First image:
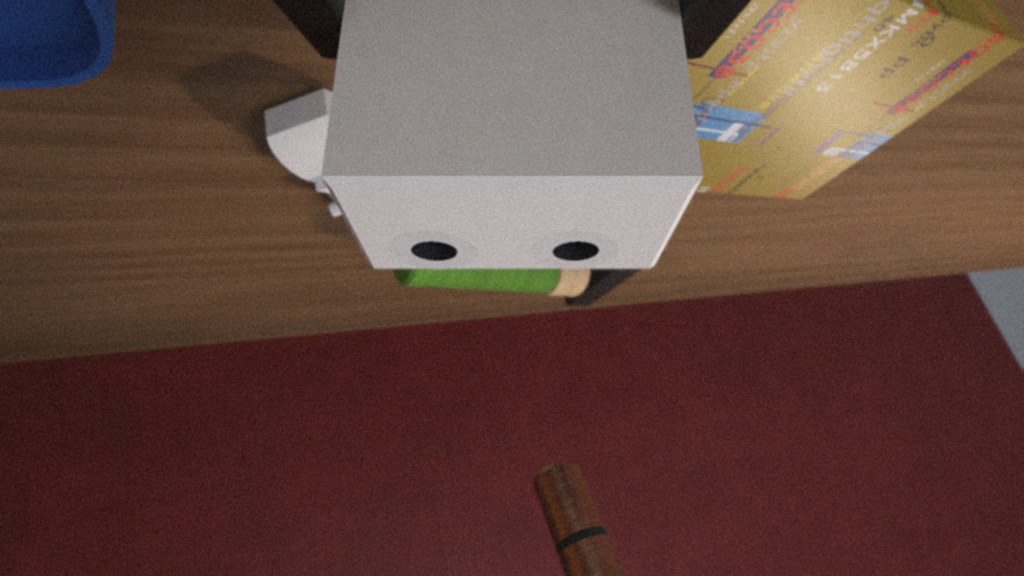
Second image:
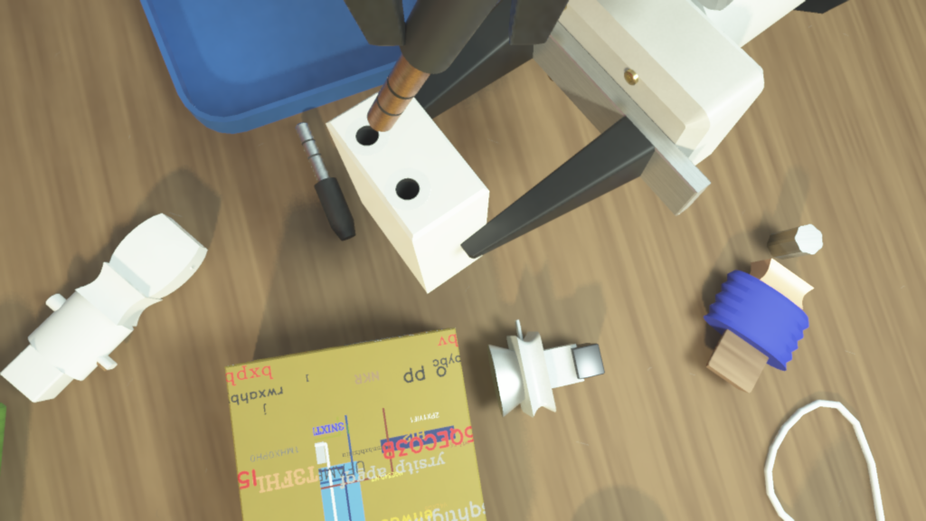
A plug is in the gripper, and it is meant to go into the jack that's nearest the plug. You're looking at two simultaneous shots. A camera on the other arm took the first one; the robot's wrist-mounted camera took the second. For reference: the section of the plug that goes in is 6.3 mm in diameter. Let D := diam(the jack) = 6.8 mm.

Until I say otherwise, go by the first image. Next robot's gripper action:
Swing the plug's tail end 19° left and 16° away from the camera, pivoting on its leading end. Move the plug 4 mm right and 1 mm toward the camera. Then push it straight in.
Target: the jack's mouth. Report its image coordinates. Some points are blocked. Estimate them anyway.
(575, 251)
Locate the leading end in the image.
(553, 469)
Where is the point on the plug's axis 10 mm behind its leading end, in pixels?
(583, 546)
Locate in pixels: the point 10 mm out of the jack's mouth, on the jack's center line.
(578, 315)
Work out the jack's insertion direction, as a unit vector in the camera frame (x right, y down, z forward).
[0.00, -0.93, 0.37]
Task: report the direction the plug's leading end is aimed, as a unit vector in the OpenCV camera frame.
[-0.31, -0.73, 0.61]
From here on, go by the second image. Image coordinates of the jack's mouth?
(407, 189)
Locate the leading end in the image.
(379, 120)
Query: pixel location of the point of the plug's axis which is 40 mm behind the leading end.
(448, 12)
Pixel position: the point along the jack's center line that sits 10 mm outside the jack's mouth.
(403, 172)
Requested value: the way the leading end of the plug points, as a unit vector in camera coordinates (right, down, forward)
[-0.41, 0.20, 0.89]
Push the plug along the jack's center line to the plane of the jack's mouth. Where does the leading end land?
(396, 180)
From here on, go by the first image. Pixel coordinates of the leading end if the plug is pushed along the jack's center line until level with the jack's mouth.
(548, 254)
